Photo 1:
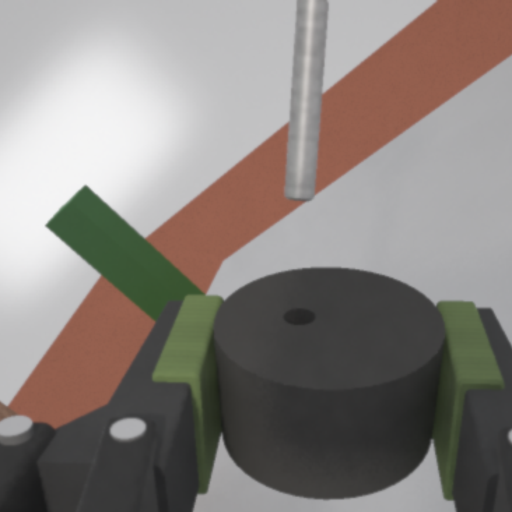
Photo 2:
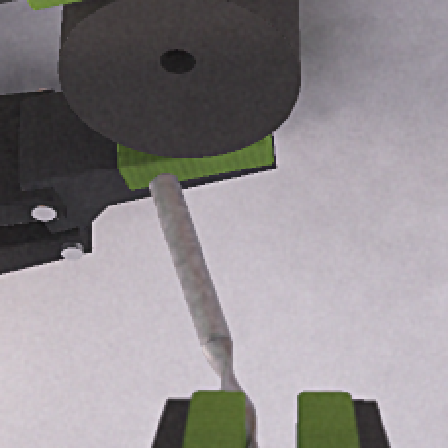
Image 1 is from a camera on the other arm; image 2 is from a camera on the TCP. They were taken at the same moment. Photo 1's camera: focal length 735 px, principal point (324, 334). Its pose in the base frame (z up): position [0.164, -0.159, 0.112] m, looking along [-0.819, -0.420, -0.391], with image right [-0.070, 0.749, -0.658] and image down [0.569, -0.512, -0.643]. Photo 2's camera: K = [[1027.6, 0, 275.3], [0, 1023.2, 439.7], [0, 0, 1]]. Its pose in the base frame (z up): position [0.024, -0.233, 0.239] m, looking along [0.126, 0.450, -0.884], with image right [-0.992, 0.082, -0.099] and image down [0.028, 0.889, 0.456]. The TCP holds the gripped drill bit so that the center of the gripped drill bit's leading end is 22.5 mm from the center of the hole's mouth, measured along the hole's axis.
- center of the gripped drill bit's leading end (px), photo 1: (299, 199)
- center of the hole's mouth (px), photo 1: (299, 316)
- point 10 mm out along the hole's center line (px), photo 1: (299, 265)
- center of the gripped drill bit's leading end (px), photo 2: (162, 181)
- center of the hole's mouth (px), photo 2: (177, 61)
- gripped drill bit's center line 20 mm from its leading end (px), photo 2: (199, 291)
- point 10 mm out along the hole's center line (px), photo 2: (176, 112)
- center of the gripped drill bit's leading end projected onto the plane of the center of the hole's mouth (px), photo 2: (166, 63)
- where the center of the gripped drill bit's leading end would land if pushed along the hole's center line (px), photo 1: (299, 322)
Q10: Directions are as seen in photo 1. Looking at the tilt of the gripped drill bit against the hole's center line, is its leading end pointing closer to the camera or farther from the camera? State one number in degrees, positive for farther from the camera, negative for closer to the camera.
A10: -16
